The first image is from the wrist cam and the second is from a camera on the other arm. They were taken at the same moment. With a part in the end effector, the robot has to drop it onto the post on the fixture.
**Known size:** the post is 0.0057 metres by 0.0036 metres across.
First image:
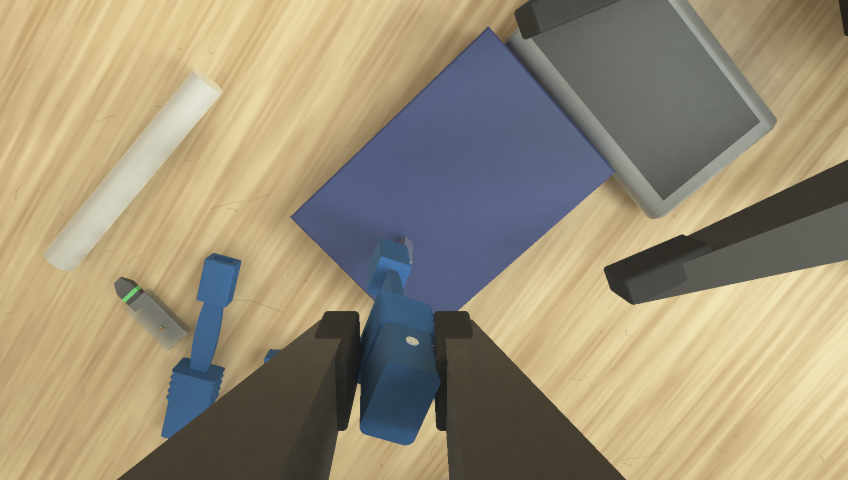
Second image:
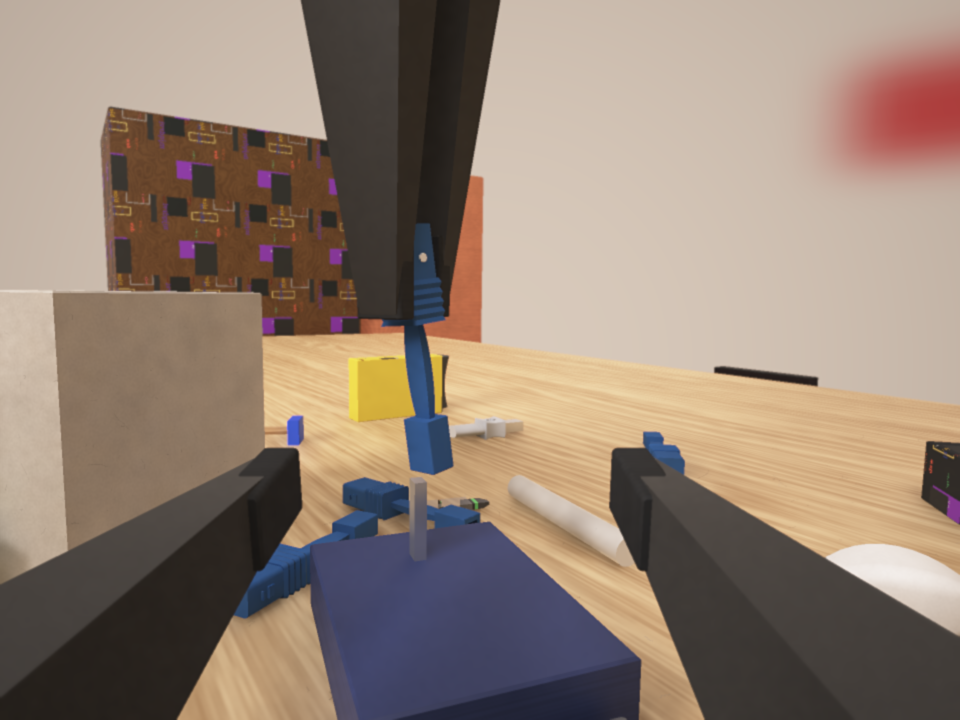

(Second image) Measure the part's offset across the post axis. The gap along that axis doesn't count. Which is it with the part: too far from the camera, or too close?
Too far from the camera, 1.9 mm.
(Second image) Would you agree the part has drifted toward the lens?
No
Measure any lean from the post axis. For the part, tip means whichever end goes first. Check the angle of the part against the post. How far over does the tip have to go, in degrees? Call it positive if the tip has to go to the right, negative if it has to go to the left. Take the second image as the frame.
-7°
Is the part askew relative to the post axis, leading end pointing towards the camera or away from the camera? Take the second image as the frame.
away
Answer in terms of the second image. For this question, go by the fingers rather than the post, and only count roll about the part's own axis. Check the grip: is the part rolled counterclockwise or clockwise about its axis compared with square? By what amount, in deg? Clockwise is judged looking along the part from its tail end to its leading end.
22° clockwise
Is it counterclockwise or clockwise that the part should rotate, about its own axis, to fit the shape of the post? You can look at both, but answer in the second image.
clockwise
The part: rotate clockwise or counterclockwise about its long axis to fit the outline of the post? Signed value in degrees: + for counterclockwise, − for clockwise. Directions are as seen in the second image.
-25
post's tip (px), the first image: (400, 264)
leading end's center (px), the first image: (387, 258)
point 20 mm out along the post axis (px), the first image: (397, 286)
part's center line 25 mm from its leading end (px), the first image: (390, 295)
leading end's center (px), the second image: (432, 468)
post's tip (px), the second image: (418, 480)
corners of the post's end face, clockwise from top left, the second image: (409, 477), (421, 476), (426, 482), (414, 483)
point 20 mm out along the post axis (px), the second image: (418, 411)
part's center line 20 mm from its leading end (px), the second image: (423, 401)
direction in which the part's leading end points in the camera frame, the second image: [0.11, 0.98, 0.14]
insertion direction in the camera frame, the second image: [-0.01, 0.99, 0.11]
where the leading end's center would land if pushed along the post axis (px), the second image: (431, 477)
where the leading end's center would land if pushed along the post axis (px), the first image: (387, 255)
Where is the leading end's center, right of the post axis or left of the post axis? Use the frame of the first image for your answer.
left
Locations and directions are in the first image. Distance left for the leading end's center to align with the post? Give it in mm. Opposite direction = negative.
-3.9
